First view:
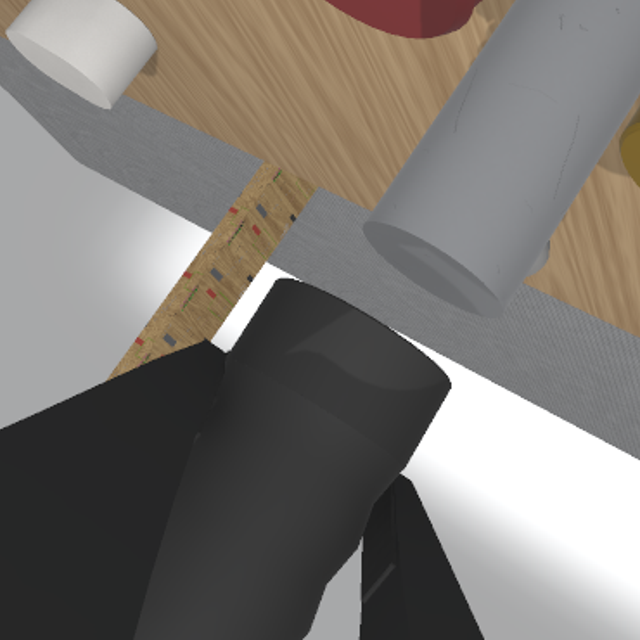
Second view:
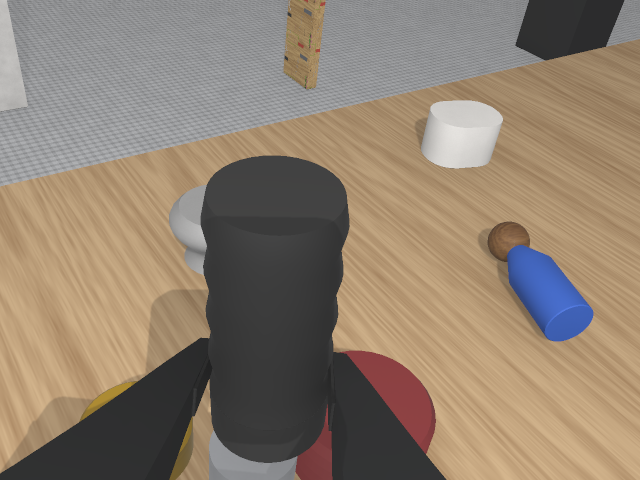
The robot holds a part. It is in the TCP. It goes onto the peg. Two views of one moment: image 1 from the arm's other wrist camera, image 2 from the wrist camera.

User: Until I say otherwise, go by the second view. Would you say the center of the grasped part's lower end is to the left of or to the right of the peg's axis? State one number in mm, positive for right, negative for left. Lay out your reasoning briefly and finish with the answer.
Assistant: Leading end at [268, 412], peg at [254, 444]
Gap along the axis ≈ 11.8 mm
Pushed straight on, it lands at [266, 441]
Its miss has a component of 11.7 px right
Scale that way ≈ 4.1 px/mm
Offset = 11.7 / 4.1 = 2.9 mm
Answer: 2.9

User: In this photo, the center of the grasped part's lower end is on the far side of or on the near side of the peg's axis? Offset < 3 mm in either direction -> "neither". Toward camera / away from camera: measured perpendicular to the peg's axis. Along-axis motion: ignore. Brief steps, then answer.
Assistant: The second view: leading end at [268, 412], peg at [254, 444]
The first view: leading end at [363, 333], peg at [431, 270]
Let g be the gap along the axis, d the offset away from the second view's camera, and s the offset to the right in the second view
s ≈ 2.8 mm
In the second view it looks 7.3 mm out along the axis: 0.55 g + 0.84 d - 0.01 s = 7.3
In the first view it looks 11.6 mm out along the axis: 0.97 g + 0.25 d - 0.04 s = 11.6
Solving: g = 11.8 mm, d = 1.0 mm
Answer: neither

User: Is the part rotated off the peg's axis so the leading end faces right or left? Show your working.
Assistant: Leading end at [268, 412]
50 mm back along its center line: [274, 247]
If it were straight, that would be at [283, 247]
The difference has a component of 9.2 px left
At about 5.44 px/mm, that's 9.2 / 5.44 = 1.7 mm
Its back end leans asin(1.7 / 50) = 2° that way, so its leading end points right
Answer: Right

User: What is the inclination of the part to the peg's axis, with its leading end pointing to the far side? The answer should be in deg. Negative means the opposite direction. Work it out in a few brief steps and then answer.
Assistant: If it were straight, the part would be seen about 36° from end-on
It's seen about 36° from end-on
Its back end leans 36 - 36 = 0°
Answer: 0
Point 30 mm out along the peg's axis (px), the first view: [304, 466]
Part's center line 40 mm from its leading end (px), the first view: [192, 614]
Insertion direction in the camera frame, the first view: [0.54, -0.80, 0.25]
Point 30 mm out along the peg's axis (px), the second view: [259, 364]
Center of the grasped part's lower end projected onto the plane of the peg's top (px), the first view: [412, 259]

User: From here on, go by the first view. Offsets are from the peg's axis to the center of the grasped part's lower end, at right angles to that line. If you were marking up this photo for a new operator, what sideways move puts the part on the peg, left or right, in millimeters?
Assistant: Right, 3.0 mm

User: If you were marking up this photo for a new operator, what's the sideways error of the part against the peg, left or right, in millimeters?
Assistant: Left, 3.0 mm
